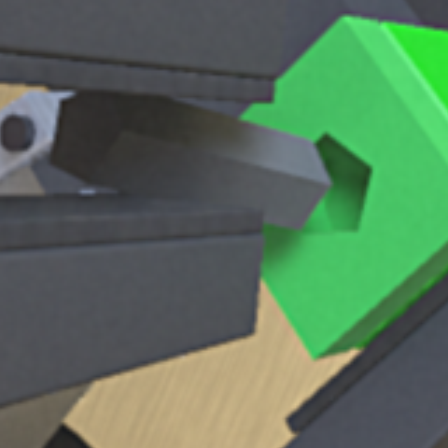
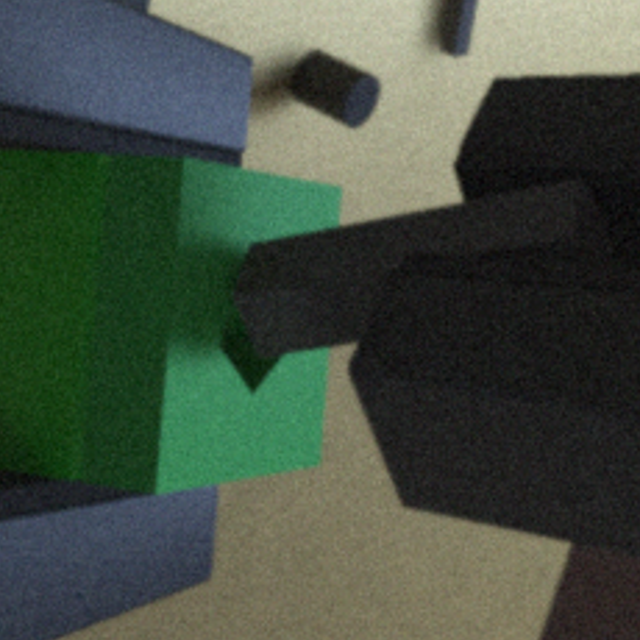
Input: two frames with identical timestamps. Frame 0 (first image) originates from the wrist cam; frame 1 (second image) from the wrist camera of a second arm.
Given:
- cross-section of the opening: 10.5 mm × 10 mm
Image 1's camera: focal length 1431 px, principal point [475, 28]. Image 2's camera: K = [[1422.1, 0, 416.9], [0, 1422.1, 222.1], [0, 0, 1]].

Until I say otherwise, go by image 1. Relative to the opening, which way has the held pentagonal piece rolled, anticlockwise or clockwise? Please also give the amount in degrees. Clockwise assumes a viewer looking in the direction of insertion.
21 degrees clockwise
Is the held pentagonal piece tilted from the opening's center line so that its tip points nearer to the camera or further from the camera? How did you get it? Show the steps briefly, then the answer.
If it were straight, the held pentagonal piece would be seen about 34° from end-on
It's seen about 42° from end-on
Its tail end leans 42 - 34 = 8° further from the camera, so its tip points nearer to the camera
So: nearer
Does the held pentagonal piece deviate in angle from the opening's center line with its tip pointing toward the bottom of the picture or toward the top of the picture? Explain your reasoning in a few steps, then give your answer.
Tip at [294, 184]
20 mm back along its center line: [146, 146]
If it were straight, that would be at [164, 190]
The difference has a component of 44.4 px toward the top of the picture
At about 11.57 px/mm, that's 44.4 / 11.57 = 3.8 mm
Its tail end leans asin(3.8 / 20) = 11° that way, so its tip points toward the bottom of the picture
So: down
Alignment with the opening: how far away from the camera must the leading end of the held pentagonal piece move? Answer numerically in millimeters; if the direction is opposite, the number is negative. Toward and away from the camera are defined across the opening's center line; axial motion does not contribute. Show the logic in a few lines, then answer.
Image 1: tip at [294, 184], opening at [328, 187]
Image 2: tip at [264, 301], opening at [258, 325]
Let g be the gap along the axis, d the offset away from image 1's camera, and s the offset downward in image 1
s ≈ -0.4 mm
In image 1 it looks 3.2 mm out along the axis: 0.54 g + 0.84 d = 3.2
In image 2 it looks 0.3 mm out along the axis: 0.85 g - 0.44 d - 0.29 s = 0.3
Solving: g = 1.6 mm, d = 2.8 mm
So: -2.8
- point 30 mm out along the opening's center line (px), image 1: [125, 196]
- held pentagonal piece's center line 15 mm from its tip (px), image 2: [439, 271]
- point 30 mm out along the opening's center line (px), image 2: [621, 361]
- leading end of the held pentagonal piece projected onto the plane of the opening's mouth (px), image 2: [246, 300]
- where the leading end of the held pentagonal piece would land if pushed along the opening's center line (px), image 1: [304, 184]
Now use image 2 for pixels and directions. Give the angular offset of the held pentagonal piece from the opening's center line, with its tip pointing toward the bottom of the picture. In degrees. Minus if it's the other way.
13
